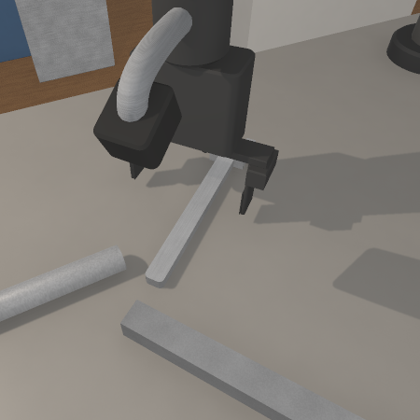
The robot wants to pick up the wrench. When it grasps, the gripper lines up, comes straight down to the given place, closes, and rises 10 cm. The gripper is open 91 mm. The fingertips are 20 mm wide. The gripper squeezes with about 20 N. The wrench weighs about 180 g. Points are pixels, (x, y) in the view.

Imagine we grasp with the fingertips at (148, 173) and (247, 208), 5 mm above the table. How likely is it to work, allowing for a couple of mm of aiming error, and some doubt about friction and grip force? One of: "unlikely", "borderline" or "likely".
likely
